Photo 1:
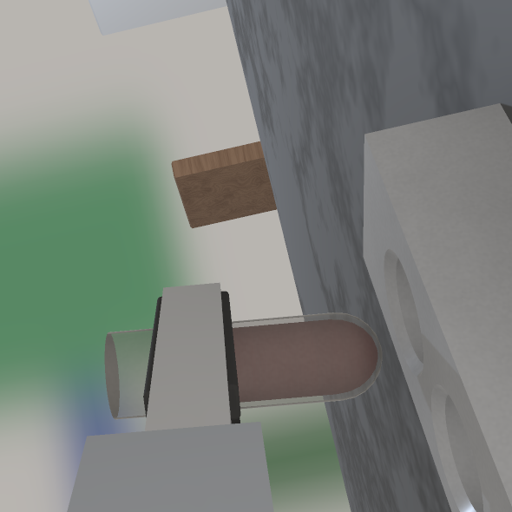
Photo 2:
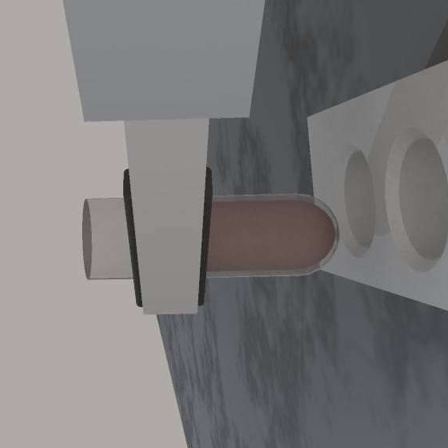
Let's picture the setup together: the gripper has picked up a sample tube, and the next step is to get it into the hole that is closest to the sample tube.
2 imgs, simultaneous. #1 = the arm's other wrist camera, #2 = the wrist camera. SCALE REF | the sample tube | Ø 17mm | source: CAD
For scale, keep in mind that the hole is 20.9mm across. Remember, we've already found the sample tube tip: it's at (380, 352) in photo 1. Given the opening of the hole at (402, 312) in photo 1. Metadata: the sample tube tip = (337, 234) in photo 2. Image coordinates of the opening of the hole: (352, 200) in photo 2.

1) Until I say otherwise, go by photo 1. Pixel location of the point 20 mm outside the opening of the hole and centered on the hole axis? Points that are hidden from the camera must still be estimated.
(298, 335)

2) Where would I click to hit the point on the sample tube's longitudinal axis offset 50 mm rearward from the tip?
(122, 374)

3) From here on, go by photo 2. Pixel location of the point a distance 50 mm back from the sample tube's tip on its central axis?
(97, 239)

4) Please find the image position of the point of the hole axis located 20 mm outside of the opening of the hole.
(260, 211)

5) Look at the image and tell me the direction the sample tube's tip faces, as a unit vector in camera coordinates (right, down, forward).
[1.00, -0.02, -0.03]

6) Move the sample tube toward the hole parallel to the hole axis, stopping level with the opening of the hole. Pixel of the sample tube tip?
(362, 231)

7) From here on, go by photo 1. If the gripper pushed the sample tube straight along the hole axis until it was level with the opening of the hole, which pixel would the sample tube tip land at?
(407, 347)

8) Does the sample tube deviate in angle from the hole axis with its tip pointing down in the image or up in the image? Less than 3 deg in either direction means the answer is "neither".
down

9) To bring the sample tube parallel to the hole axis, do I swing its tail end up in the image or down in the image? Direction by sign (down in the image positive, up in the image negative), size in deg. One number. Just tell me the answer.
7

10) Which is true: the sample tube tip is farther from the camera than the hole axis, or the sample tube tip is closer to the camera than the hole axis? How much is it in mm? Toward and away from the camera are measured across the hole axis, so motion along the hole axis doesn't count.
farther, 4 mm

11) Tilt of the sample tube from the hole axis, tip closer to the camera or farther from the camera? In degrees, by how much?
farther, 2 deg

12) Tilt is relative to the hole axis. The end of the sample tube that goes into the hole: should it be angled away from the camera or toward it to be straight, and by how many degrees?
Toward the camera, 2°

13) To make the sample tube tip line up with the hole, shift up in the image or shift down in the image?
up

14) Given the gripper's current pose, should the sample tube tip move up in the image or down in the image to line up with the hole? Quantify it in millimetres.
up, 7 mm

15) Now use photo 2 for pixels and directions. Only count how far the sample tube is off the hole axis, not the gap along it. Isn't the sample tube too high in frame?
No

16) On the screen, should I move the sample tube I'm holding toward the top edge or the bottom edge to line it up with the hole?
top

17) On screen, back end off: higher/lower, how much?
Higher, 5°
